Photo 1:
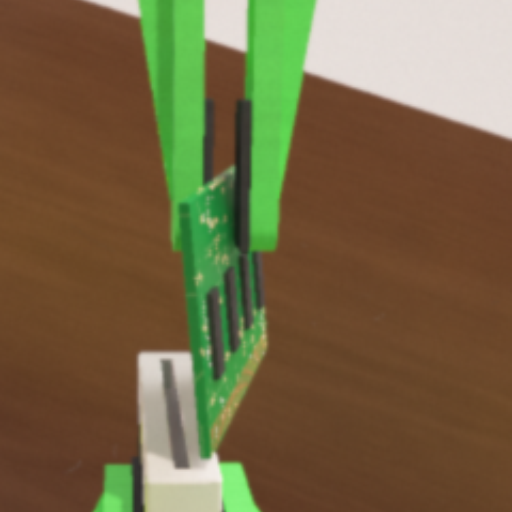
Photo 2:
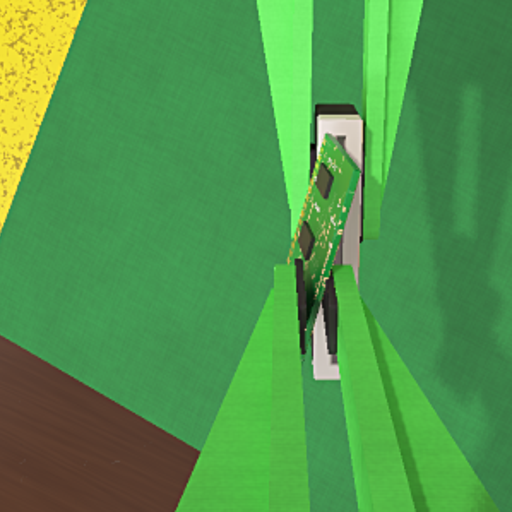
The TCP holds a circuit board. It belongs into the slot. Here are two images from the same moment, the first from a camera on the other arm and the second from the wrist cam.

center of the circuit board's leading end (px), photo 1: (238, 396)
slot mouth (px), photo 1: (172, 405)
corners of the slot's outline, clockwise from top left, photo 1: (160, 358), (171, 358), (190, 468), (174, 468)
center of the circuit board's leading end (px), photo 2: (294, 245)
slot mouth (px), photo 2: (338, 252)
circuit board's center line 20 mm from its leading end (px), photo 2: (305, 275)
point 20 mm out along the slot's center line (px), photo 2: (344, 282)
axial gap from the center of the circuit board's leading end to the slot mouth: 2 mm
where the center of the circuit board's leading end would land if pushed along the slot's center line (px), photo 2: (294, 242)
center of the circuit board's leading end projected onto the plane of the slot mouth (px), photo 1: (238, 409)
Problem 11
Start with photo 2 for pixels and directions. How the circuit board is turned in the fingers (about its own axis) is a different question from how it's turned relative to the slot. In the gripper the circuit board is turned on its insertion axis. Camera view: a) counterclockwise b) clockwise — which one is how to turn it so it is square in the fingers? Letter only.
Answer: a
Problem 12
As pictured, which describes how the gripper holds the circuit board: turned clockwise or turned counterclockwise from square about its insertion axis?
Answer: It's held turned clockwise from square.
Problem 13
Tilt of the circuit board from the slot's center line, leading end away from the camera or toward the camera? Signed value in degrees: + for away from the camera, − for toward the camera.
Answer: -1
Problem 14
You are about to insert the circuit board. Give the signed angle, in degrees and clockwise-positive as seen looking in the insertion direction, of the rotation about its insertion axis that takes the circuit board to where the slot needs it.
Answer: -15°
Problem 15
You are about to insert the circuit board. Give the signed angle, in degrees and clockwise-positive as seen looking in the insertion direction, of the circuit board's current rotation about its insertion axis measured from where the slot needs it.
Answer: +15°
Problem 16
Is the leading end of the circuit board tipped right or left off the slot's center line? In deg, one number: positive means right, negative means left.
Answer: -6
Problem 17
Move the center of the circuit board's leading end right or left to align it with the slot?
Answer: right
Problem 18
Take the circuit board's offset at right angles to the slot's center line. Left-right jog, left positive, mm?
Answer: -10 mm
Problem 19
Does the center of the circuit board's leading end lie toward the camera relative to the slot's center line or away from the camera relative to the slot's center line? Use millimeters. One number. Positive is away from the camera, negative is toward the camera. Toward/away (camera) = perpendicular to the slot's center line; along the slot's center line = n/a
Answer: -4
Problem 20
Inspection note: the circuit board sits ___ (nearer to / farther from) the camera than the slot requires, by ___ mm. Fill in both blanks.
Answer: Nearer to, 4 mm
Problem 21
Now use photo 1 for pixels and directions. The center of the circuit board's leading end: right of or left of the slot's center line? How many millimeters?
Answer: 11 mm right
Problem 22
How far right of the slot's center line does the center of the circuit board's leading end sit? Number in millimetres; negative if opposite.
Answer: +11
